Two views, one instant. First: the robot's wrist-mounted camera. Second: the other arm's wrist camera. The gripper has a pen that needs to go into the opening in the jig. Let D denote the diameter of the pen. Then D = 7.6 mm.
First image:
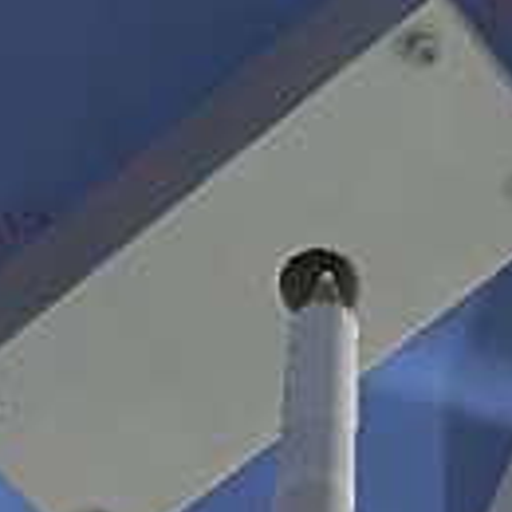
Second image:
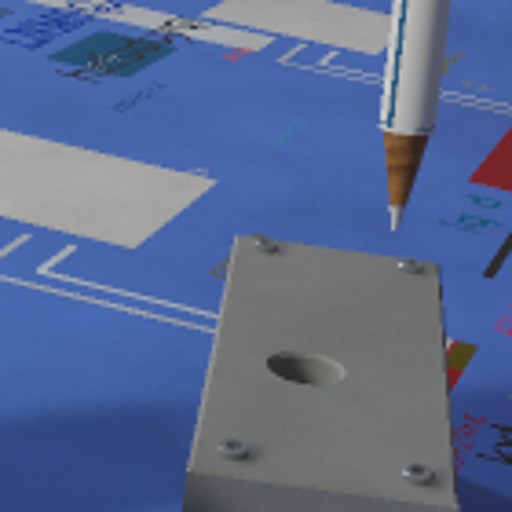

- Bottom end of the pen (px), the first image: [327, 273]
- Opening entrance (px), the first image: [317, 286]
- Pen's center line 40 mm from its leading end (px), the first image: [316, 458]
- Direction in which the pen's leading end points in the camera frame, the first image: [0.05, -0.50, 0.87]
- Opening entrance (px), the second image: [306, 367]
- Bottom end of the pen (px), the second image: [394, 229]
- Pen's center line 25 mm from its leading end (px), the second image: [416, 49]
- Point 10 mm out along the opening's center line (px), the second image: [315, 305]
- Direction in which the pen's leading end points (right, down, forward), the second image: [-0.12, 0.96, 0.27]
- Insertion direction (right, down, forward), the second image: [-0.15, 0.90, 0.40]
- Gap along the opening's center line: 25.7 mm
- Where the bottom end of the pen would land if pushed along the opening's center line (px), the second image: [367, 396]
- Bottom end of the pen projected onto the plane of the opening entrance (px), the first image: [314, 205]
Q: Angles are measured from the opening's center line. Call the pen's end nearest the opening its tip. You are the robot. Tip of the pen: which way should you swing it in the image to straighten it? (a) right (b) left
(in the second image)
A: b
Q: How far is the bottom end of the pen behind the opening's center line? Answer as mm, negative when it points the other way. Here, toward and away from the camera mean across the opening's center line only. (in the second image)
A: -6.5
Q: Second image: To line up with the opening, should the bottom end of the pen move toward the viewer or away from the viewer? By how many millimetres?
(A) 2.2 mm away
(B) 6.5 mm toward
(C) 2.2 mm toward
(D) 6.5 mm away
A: D
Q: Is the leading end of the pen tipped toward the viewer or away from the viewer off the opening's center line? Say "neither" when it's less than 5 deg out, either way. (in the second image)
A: Toward
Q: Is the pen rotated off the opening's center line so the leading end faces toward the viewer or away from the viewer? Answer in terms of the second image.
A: Toward
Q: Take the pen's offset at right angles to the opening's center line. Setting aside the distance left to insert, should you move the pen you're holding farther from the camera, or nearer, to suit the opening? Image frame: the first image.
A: Farther
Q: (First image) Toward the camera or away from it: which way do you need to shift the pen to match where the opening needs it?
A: Away
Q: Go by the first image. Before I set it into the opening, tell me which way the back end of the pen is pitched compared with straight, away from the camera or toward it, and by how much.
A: Away from the camera by 5.7°
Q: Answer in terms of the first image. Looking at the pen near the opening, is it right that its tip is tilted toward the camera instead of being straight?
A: Yes
